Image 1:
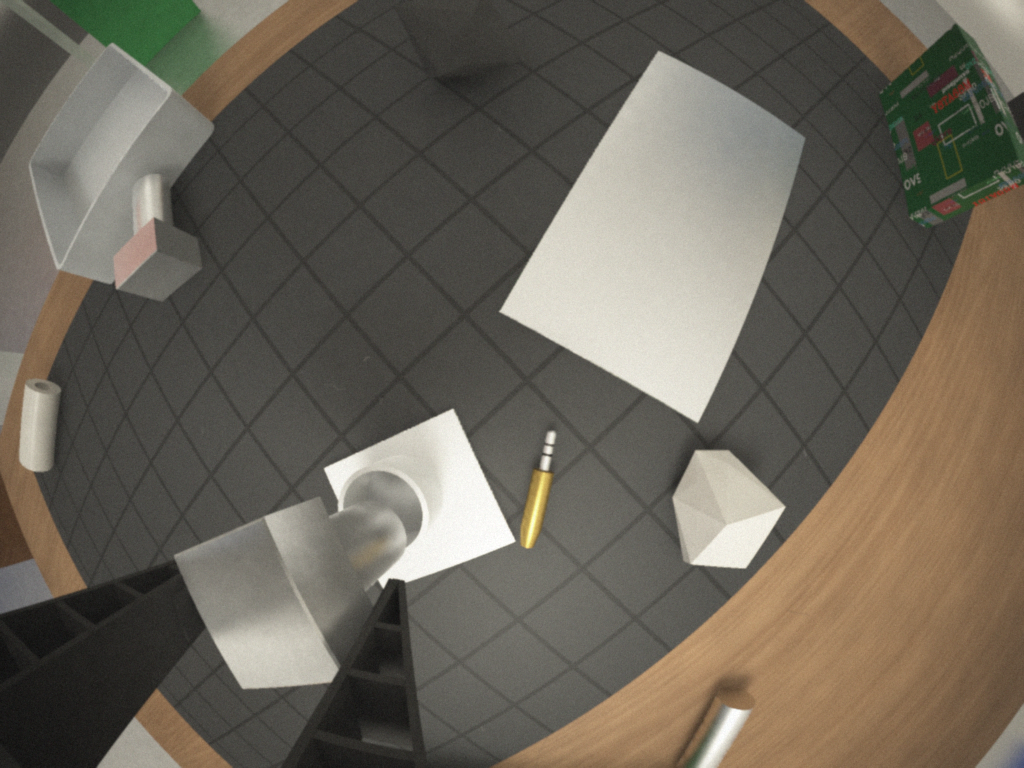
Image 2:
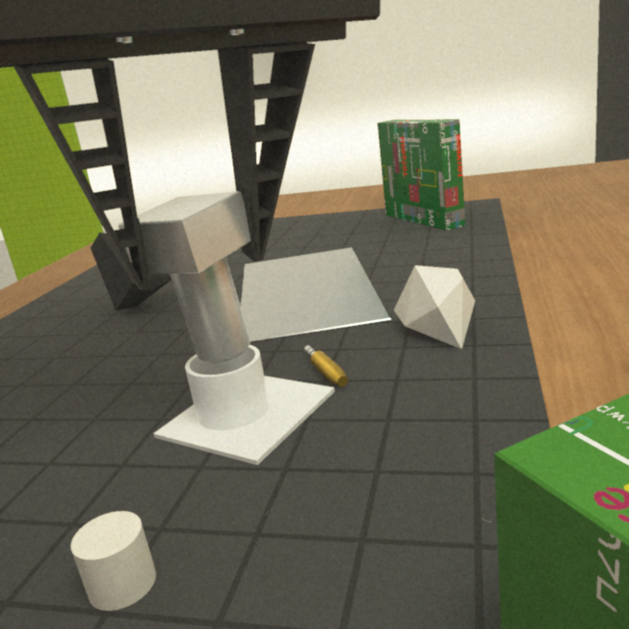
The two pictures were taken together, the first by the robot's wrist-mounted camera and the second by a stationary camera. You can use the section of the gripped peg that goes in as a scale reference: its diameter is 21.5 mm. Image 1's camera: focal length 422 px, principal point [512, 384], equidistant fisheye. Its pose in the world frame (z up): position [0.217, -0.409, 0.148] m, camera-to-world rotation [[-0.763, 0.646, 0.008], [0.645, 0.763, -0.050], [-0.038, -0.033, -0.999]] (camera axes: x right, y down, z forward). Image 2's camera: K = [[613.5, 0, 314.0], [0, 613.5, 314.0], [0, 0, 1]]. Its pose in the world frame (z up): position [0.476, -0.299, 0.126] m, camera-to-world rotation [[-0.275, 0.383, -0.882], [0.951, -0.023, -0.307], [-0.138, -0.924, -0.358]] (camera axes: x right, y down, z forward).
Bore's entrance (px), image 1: [381, 512]
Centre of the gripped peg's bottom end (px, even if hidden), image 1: [375, 533]
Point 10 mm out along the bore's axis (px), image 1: [370, 521]
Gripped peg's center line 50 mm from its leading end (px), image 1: [275, 599]
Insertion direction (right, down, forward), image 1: [0.04, 0.03, 1.00]
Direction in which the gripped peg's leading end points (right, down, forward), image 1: [0.13, 0.04, 0.99]
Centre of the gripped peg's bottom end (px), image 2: [225, 351]
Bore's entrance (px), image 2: [222, 359]
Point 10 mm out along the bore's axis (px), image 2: [217, 336]
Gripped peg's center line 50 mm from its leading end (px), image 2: [187, 231]
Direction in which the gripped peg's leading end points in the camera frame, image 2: [0.21, 0.89, 0.40]
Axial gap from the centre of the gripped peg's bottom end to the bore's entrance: 5.3 mm
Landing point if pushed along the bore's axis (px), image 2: [227, 363]
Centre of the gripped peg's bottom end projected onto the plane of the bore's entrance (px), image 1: [381, 528]

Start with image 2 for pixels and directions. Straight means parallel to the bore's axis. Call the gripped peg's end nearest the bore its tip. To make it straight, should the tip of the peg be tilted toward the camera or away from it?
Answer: The tip should be tilted 2° toward the camera.

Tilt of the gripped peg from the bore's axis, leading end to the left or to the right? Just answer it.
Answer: Right

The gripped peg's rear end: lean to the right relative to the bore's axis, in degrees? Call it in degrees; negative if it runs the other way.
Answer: -5

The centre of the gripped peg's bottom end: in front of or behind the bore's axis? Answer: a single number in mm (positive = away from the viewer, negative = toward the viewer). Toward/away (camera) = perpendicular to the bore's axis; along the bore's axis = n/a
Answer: -5.1

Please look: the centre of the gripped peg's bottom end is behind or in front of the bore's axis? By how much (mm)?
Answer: In front, 5.1 mm

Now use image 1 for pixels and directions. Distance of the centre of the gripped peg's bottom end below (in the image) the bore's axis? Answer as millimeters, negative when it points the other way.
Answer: +5.3

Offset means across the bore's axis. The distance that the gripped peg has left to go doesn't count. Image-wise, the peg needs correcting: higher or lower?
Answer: Higher

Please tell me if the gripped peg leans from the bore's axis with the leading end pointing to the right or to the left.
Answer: Right
